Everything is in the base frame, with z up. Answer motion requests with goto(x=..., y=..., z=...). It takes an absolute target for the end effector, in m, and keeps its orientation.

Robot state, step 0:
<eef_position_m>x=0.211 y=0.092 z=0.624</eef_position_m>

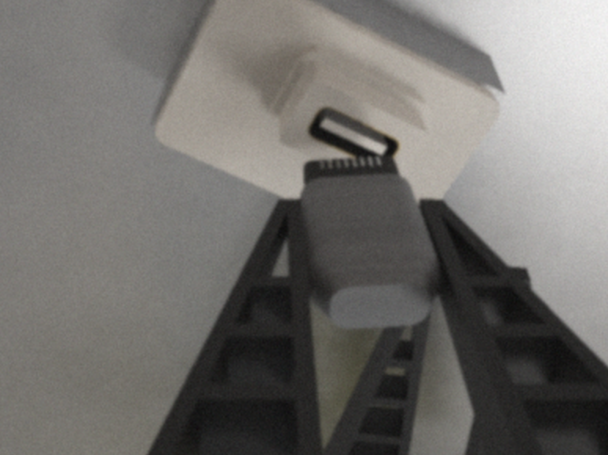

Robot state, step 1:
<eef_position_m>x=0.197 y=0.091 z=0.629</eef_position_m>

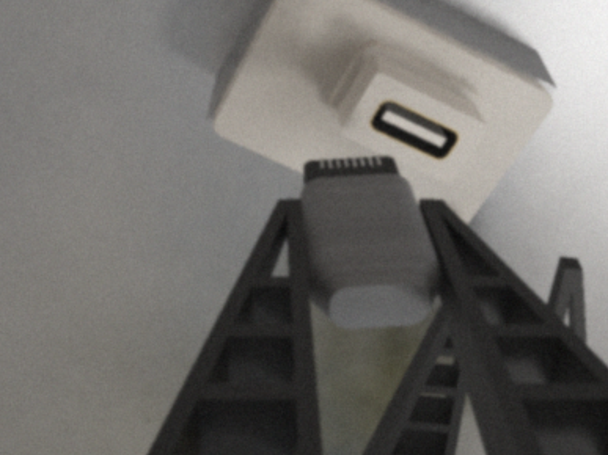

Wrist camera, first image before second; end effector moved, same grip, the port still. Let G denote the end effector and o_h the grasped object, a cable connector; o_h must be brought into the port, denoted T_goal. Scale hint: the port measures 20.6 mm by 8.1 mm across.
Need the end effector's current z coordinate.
0.629 m
